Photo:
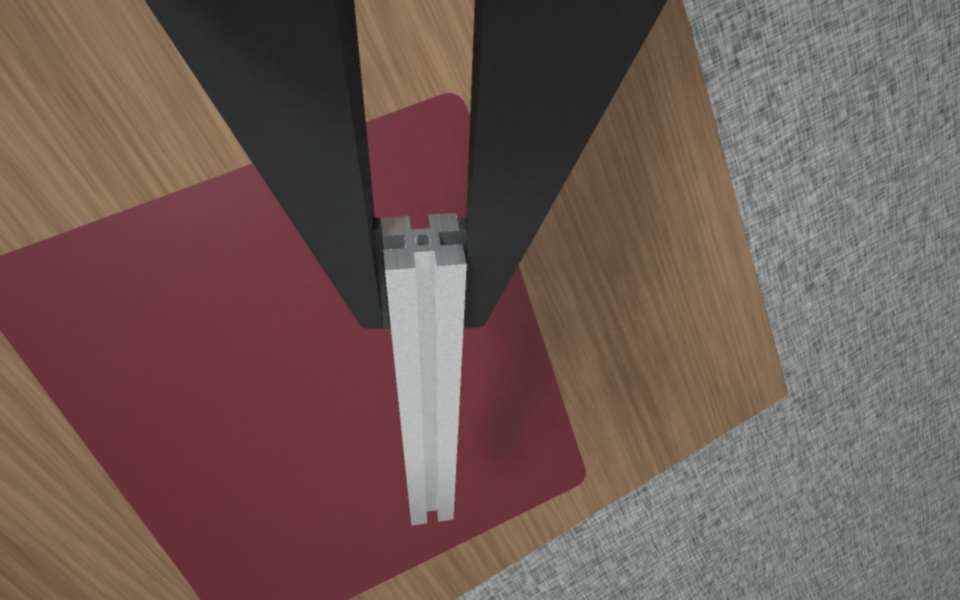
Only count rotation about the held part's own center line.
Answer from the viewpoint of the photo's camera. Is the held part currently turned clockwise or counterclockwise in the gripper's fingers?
counterclockwise
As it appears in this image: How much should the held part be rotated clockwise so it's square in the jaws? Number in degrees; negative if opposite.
6
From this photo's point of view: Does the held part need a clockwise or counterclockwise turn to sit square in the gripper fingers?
clockwise
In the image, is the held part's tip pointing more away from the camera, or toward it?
away
